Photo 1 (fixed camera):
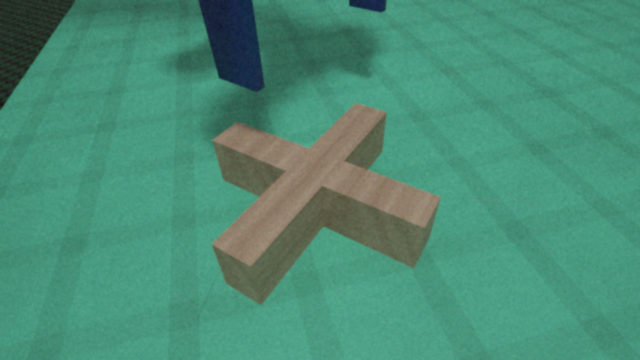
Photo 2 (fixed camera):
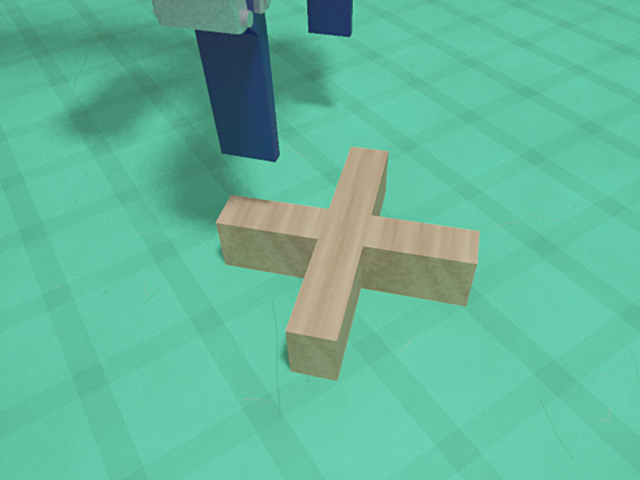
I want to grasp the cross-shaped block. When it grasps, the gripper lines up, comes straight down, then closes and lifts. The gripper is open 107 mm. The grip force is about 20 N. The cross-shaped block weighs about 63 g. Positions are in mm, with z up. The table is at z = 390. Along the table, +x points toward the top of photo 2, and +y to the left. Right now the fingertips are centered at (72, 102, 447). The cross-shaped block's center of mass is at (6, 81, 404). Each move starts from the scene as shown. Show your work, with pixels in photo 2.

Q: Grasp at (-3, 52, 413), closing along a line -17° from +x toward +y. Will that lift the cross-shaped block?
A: Open fingertips: (387, 351) and (435, 168)
Their height above the table: 23 mm
Way in: clear.
The fingers overlap it by 4 mm from their tips.
Width at the pads: 19 mm
Once gripped, the pads press on it head-on.
Weight: about 63 g
Center of mass: (345, 249), 30 mm horizontally from the middle of where it's gripped
The pads can hold that.
Answer: Yes

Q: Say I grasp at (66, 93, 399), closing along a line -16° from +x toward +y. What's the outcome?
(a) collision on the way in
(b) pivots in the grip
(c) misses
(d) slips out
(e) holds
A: Open fingertips: (286, 242) and (343, 116)
Their height above the table: 9 mm
Way in: a finger hits the cross-shaped block at (309, 220).
Answer: a

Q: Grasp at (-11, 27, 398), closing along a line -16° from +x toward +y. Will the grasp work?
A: Open fingertips: (460, 395) and (482, 202)
Their height above the table: 8 mm
Way in: clear.
The fingers overlap it by 19 mm from their tips.
Width at the pads: 18 mm
Once gripped, the pads press on it head-on.
Weight: about 63 g
Center of mass: (345, 249), 52 mm horizontally from the middle of where it's gripped
The pads can hold that.
Answer: Yes
